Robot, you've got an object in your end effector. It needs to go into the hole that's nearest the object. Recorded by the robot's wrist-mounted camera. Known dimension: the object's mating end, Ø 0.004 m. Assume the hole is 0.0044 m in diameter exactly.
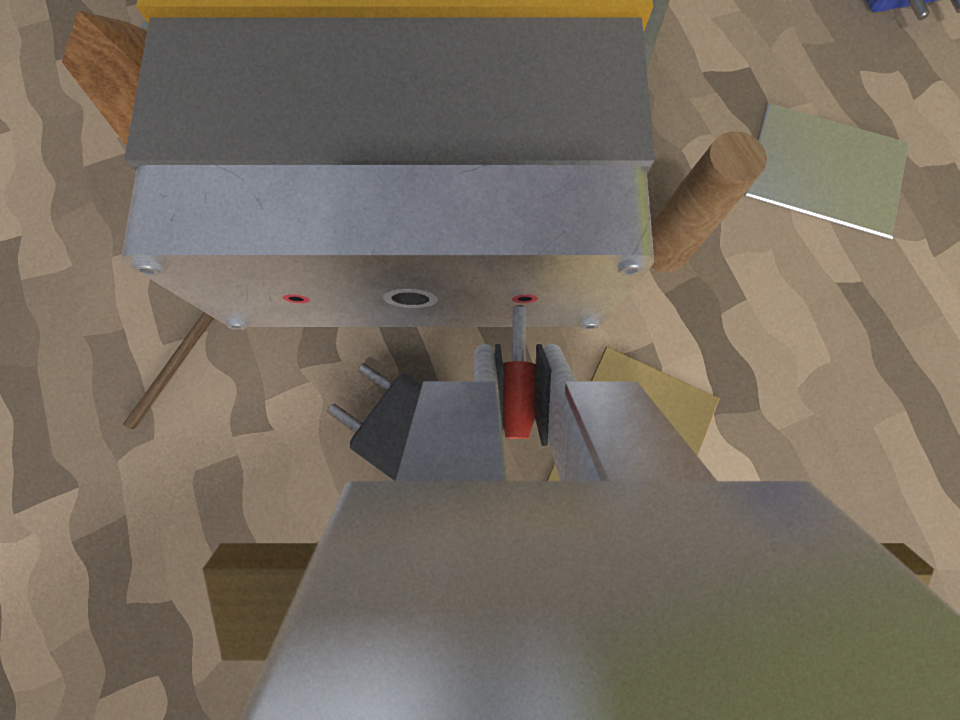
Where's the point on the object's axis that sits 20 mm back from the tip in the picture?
(518,371)
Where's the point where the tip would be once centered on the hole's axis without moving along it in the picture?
(525,304)
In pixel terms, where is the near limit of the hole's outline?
(524,296)
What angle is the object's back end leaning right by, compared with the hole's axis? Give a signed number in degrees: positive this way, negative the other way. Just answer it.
-2
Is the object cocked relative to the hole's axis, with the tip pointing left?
No
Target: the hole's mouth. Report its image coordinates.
(524,298)
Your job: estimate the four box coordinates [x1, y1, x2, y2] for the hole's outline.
[517, 296, 532, 301]
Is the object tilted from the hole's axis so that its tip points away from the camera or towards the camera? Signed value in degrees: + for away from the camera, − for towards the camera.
0
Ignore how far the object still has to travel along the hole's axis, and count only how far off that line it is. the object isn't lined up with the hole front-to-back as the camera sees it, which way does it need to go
forward, toward the camera
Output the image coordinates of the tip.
(519,306)
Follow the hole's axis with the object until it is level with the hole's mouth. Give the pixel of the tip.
(519,300)
